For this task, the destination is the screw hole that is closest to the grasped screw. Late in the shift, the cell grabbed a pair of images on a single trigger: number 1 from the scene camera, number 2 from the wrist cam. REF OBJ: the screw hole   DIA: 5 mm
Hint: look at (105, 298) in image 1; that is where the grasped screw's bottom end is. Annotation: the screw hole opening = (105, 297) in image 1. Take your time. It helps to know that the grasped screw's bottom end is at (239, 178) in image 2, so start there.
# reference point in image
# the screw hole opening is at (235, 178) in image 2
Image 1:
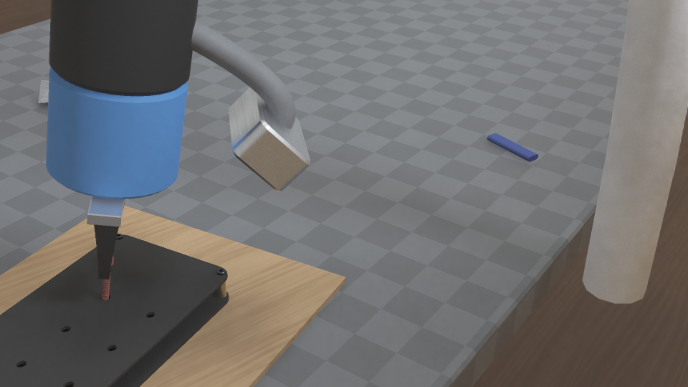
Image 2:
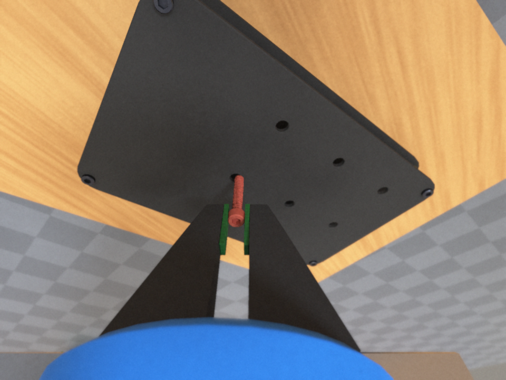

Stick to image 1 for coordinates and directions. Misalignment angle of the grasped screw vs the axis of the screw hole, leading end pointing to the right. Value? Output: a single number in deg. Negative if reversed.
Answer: -10

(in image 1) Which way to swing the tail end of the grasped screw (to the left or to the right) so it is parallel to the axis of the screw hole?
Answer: Left

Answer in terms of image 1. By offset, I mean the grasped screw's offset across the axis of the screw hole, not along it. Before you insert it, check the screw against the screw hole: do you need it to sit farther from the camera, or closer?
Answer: Farther
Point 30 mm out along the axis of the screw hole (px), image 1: (99, 254)
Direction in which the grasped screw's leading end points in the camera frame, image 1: [-0.18, 0.88, 0.43]
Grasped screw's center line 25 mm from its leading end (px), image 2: (236, 216)
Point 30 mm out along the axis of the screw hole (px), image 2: (235, 234)
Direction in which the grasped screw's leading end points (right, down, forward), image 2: [0.00, -0.59, 0.81]
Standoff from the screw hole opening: 0 mm
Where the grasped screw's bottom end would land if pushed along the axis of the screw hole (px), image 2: (239, 178)
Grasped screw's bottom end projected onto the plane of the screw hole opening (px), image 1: (105, 299)

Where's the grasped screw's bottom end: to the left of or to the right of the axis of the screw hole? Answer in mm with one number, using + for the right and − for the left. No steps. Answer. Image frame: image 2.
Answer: 2
